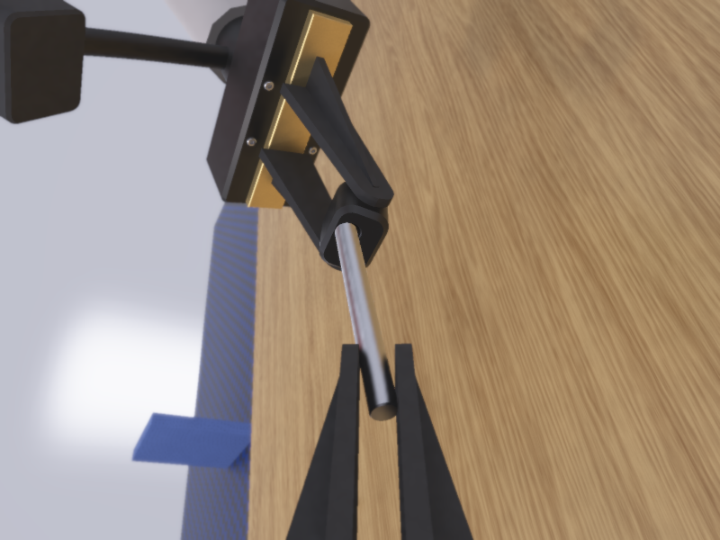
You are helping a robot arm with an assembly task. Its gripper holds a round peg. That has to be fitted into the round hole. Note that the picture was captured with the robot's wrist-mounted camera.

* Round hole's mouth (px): (350, 232)
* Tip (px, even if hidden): (345, 231)
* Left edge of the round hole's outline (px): (339, 231)
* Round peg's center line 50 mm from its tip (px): (367, 330)
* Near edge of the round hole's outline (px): (350, 223)
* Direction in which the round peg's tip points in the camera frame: [-0.15, -0.66, 0.74]
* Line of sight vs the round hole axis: 34.6°
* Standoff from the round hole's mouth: 24.1 mm
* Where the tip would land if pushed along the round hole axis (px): (347, 197)
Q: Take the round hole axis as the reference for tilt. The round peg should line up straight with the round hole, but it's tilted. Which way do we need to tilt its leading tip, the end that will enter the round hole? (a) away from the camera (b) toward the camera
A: a
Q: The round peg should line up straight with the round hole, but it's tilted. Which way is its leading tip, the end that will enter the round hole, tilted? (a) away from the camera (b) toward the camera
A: b
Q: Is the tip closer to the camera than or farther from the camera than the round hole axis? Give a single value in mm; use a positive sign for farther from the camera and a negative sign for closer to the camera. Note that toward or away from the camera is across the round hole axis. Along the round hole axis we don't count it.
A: -17.2
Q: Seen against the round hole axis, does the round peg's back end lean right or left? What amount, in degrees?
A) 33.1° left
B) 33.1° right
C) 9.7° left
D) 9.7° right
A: D
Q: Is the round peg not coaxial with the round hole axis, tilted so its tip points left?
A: Yes
